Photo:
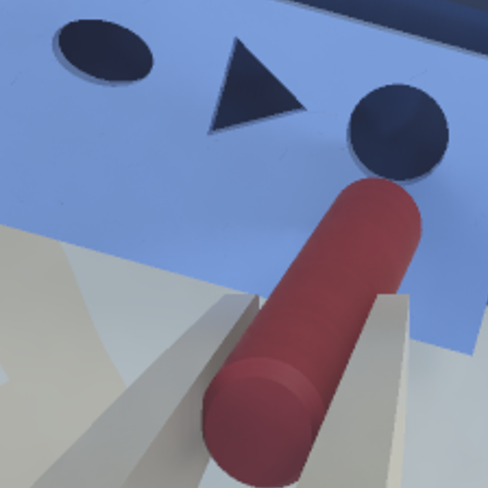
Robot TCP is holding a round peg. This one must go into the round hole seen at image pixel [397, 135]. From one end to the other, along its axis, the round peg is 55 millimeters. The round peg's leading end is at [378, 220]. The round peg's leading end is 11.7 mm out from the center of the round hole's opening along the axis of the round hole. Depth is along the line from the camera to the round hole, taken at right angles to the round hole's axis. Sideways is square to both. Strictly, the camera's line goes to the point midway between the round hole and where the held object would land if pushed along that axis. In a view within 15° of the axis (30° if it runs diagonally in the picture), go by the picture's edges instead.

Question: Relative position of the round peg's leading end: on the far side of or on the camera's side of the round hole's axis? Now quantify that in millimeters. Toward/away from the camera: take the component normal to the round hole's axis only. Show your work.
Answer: Tip at [378, 220], round hole at [397, 135]
Gap along the axis ≈ 11.7 mm
Pushed straight in, it lands at [389, 191]
Its miss has a component of 55.2 px away from the camera
Scale that way ≈ 4.76 px/mm
Offset = 55.2 / 4.76 = 11.6 mm
So: 11.6 mm to the far side
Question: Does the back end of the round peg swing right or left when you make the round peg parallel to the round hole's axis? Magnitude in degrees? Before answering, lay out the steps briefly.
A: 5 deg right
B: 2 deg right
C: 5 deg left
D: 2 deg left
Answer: Tip at [378, 220]
50 mm back along its center line: [273, 404]
If it were straight, that would be at [306, 400]
The difference has a component of 29.0 px left
At about 6.98 px/mm, that's 29.0 / 6.98 = 4.2 mm
Its back end leans asin(4.2 / 50) = 5° that way, so its tip points right
So: A
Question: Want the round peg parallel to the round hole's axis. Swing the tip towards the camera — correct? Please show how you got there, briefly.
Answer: If it were straight, the round peg would be seen about 29° from end-on
It's seen about 32° from end-on
Its back end leans 32 - 29 = 3° away from the camera, so its tip points towards the camera
So: No
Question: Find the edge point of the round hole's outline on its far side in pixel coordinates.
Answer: [378, 182]
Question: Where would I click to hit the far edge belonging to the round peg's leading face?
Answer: [363, 254]
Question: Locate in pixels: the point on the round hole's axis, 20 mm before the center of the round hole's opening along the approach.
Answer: [378, 180]
